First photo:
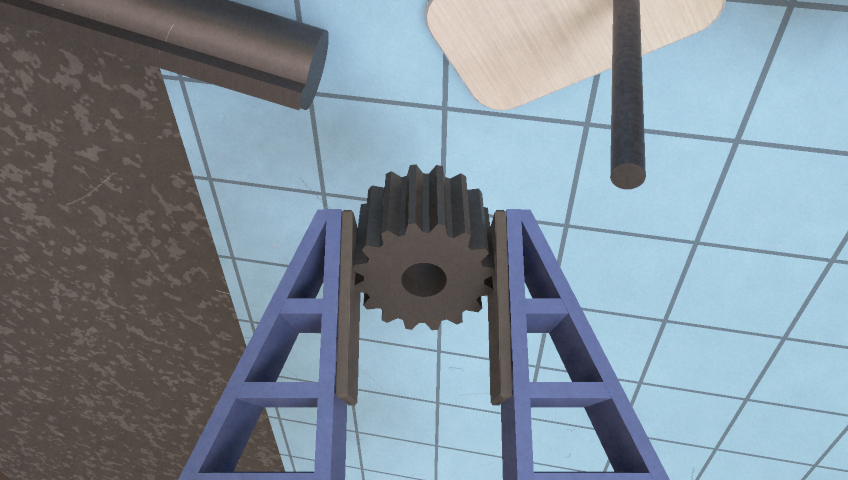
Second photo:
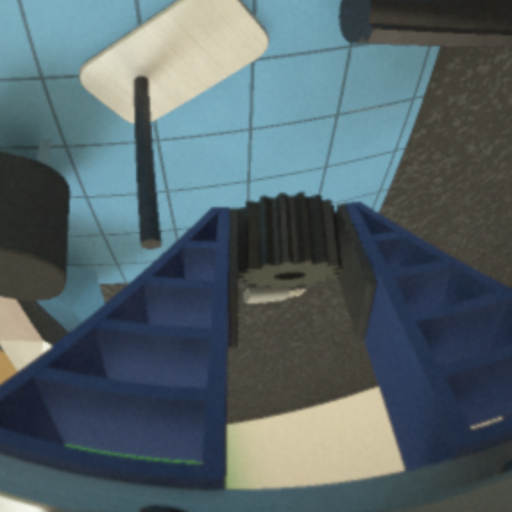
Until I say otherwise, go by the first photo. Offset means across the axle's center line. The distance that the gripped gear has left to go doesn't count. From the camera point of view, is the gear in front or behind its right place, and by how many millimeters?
Behind, 12 mm

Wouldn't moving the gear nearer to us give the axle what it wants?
Yes

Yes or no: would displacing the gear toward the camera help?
Yes

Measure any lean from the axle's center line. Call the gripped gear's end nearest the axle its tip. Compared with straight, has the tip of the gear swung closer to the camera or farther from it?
farther

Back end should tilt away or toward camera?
away

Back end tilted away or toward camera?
toward

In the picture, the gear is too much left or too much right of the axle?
Too much left

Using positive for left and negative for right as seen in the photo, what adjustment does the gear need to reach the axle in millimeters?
-30 mm

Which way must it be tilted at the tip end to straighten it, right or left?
right

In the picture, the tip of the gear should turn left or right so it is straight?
right

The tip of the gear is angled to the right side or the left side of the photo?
It is angled to the left side.
